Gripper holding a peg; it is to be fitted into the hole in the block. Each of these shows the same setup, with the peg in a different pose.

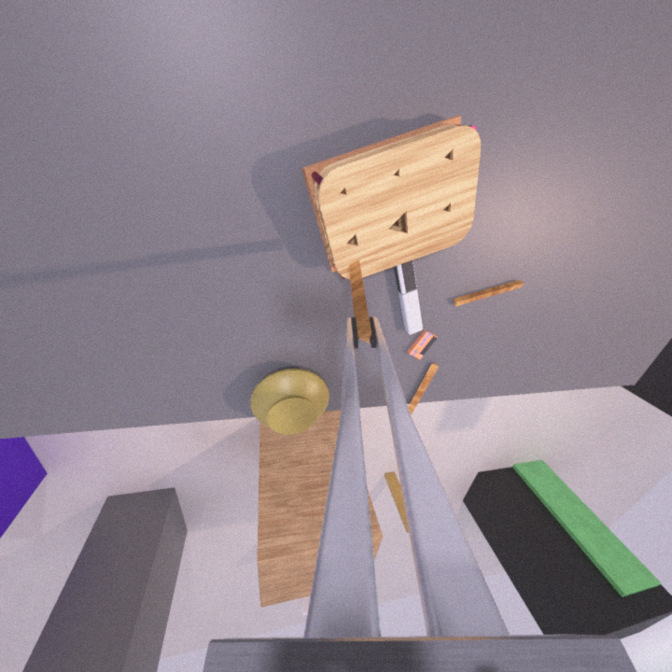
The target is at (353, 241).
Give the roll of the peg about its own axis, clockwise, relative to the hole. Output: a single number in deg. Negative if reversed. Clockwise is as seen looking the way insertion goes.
13
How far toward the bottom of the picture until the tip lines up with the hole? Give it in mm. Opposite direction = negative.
-10.9
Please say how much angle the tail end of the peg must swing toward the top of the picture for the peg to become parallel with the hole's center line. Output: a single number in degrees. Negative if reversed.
4
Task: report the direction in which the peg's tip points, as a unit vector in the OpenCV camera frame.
[-0.01, -0.68, 0.73]
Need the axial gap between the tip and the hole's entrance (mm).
15.4 mm

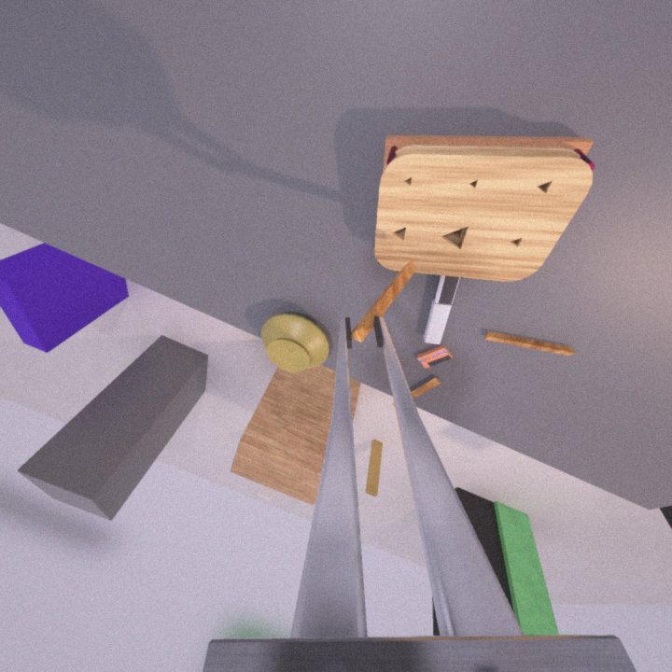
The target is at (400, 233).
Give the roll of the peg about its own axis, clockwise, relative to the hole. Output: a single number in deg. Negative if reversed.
-27
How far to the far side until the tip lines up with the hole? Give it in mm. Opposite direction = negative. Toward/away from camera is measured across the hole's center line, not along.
-9.7
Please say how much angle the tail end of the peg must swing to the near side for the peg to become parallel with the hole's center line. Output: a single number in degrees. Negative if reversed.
-3
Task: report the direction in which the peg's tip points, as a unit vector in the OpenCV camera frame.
[0.55, -0.63, 0.54]
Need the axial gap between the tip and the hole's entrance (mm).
22.6 mm

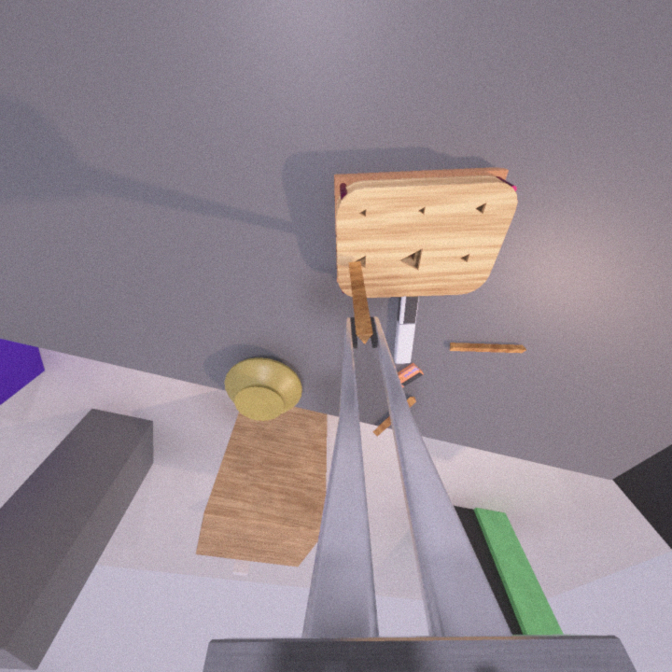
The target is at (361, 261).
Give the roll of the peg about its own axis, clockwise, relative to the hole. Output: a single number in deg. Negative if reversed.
27
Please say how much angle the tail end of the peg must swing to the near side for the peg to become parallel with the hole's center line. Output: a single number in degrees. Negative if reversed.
0
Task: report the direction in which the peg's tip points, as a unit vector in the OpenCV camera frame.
[-0.01, -0.68, 0.73]
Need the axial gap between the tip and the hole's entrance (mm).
3.7 mm

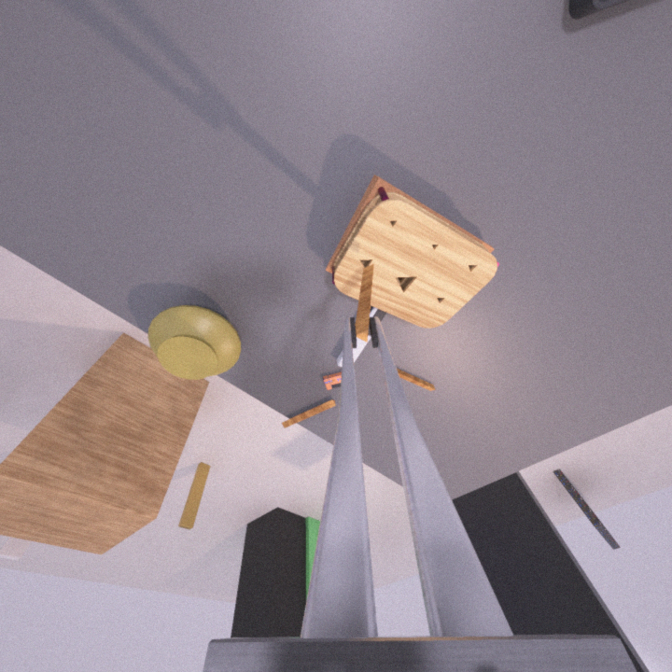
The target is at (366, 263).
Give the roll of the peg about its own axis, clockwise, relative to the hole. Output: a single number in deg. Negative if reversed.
-30
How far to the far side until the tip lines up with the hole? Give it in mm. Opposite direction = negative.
2.5
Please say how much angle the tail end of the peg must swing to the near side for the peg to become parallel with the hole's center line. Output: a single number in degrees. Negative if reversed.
-5
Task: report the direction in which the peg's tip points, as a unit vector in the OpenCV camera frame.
[0.16, -0.64, 0.75]
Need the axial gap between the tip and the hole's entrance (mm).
12.9 mm

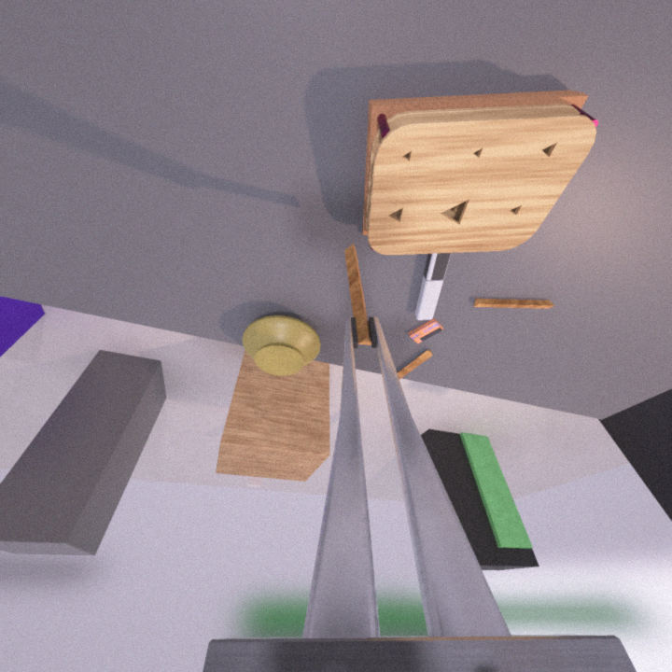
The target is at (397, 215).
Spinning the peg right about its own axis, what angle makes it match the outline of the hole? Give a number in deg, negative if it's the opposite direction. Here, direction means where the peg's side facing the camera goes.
16
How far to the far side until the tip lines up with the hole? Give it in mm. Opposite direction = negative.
-11.2
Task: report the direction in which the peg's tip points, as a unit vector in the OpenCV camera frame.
[-0.06, -0.82, 0.56]
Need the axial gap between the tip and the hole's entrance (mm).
8.1 mm

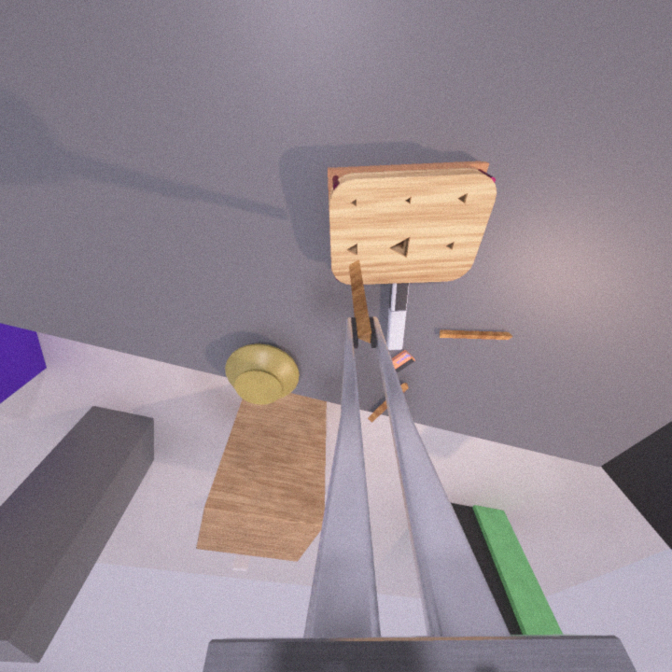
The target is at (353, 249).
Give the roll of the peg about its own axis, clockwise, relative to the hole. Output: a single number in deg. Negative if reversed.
0
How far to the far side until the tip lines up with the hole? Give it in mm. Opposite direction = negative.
0.0
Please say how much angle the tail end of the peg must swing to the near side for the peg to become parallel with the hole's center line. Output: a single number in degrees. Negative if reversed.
0
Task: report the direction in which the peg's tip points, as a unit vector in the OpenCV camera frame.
[-0.01, -0.68, 0.73]
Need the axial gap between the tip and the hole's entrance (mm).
23.0 mm

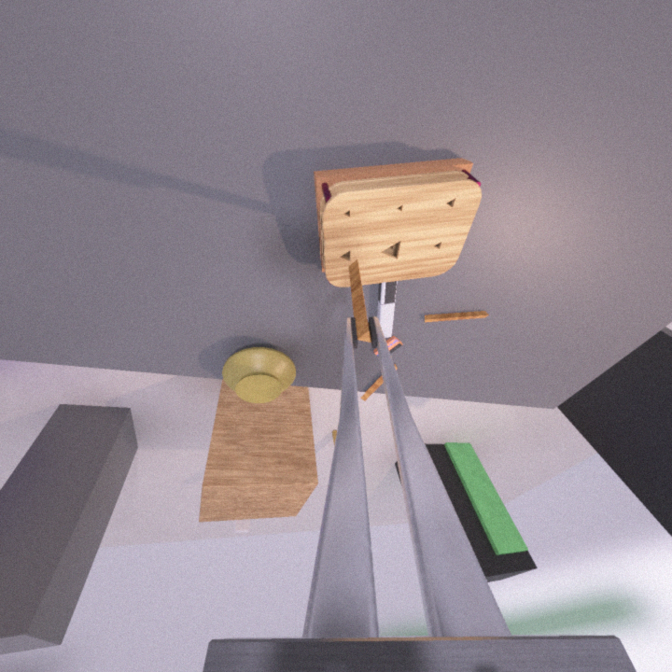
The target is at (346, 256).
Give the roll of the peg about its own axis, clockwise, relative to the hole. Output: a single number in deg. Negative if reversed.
-11
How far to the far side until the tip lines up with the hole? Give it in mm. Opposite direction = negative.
6.9
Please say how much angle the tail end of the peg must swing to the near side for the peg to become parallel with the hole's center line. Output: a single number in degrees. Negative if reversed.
-10
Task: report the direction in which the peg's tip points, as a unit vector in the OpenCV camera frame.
[-0.01, -0.68, 0.73]
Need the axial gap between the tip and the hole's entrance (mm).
21.4 mm
